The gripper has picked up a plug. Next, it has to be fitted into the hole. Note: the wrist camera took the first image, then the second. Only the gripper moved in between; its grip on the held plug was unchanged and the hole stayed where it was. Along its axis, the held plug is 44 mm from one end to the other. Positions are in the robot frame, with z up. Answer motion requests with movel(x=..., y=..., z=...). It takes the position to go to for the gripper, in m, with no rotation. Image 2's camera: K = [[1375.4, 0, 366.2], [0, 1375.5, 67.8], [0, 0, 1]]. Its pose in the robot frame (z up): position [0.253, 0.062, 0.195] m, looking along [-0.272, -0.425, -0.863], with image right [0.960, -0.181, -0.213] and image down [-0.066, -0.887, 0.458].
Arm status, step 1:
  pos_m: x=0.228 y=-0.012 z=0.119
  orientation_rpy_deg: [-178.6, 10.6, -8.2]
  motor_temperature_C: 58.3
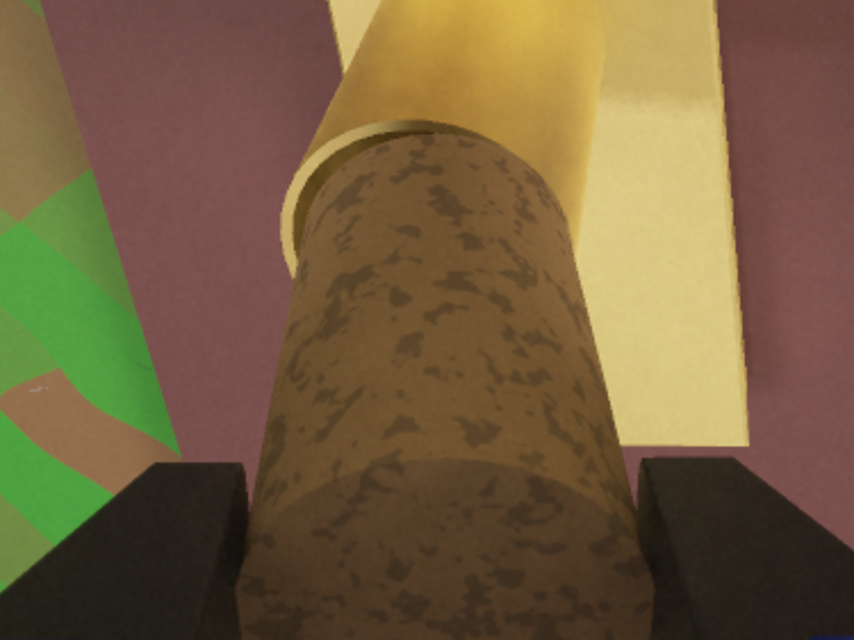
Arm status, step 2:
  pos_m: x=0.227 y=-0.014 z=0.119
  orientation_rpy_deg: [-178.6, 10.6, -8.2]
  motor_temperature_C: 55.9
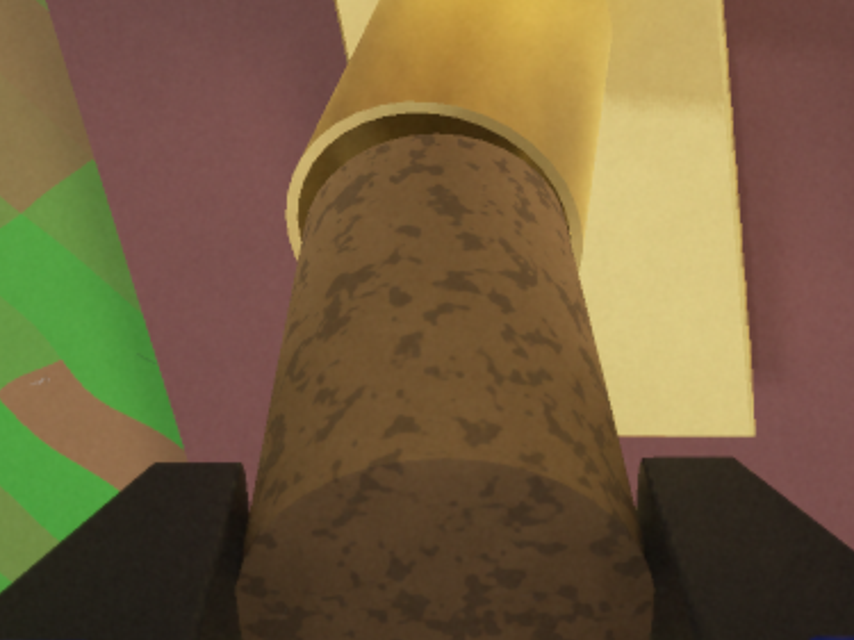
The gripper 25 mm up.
movel(x=0.227, y=-0.014, z=0.144)

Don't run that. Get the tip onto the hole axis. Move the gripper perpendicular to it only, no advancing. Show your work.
Now at x=0.227 y=-0.014 z=0.119
Move by x=-0.002 y=-0.002 z=0.000
x: 0.227 - 0.002 = 0.225
y: -0.014 - 0.002 = -0.016
z: 0.119 + 0.000 = 0.119
So: movel(x=0.225, y=-0.016, z=0.119)

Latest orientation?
[-178.6, 10.6, -8.2]
